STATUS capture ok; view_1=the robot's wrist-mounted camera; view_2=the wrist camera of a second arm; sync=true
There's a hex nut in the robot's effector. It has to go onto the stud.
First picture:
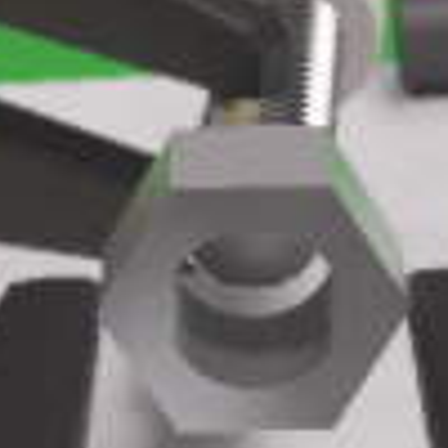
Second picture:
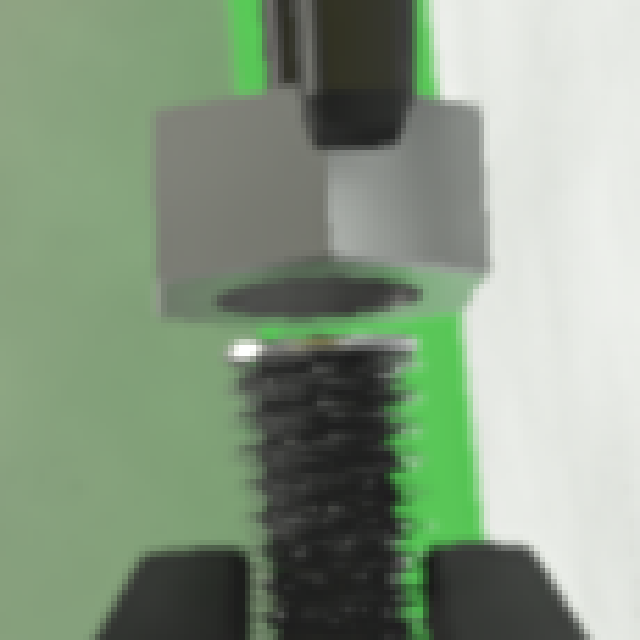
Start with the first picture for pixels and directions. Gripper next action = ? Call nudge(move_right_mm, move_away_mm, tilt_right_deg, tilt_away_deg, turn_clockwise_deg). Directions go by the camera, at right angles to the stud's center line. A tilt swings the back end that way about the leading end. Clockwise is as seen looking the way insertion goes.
nudge(-0.3, 0.0, -5, -1, 0)
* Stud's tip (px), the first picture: x=251, y=225
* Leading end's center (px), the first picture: x=251, y=242
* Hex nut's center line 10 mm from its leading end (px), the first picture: x=253, y=310
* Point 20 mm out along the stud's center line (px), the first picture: x=228, y=356
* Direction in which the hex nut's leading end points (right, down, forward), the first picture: [0.00, -0.30, 0.95]
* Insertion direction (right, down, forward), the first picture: [0.09, -0.27, 0.96]
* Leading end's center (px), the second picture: x=318, y=298
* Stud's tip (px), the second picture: x=320, y=342
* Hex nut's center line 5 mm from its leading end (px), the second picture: x=315, y=216
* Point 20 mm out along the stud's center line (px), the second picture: x=297, y=13
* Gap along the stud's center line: 2.7 mm
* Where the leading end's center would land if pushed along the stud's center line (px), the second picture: x=321, y=343
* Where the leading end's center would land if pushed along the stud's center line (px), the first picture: x=254, y=226
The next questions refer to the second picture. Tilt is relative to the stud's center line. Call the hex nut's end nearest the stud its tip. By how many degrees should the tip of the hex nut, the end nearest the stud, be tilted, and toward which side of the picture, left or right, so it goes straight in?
2° to the right
